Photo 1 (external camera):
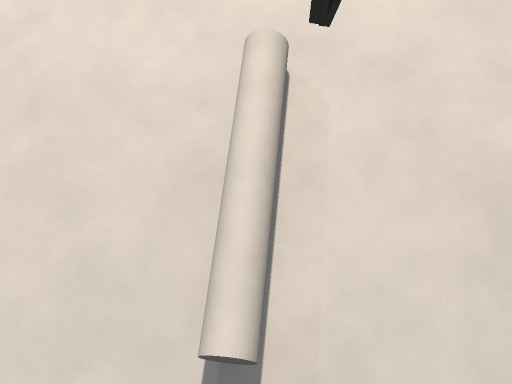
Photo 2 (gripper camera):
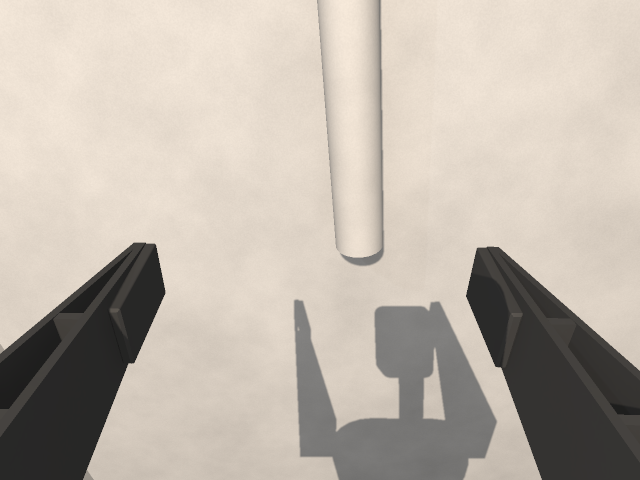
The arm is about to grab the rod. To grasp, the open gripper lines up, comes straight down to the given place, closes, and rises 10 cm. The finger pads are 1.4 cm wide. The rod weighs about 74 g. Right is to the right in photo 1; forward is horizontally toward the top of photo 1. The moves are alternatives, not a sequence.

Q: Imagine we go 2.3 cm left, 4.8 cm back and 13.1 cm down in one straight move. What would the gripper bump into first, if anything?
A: The rod

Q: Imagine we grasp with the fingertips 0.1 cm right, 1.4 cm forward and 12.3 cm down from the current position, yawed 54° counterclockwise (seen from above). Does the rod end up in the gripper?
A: No

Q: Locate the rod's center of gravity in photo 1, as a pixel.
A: (250, 178)

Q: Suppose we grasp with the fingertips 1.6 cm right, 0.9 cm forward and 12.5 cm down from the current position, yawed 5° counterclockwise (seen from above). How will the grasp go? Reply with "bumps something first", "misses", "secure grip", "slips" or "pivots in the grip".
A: secure grip

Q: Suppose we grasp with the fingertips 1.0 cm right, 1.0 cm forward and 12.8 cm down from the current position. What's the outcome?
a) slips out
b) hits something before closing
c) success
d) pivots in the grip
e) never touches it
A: c

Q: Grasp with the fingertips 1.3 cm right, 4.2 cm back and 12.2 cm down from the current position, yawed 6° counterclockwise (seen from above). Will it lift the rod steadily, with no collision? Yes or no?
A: Yes
